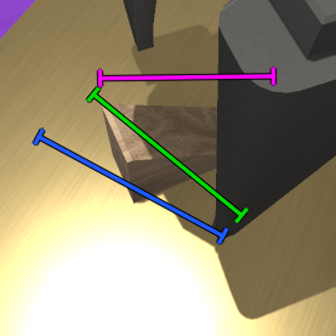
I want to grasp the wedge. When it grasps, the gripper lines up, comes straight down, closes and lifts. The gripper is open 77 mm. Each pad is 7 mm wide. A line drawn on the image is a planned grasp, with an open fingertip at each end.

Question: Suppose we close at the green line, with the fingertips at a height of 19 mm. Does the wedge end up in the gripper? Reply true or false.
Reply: true
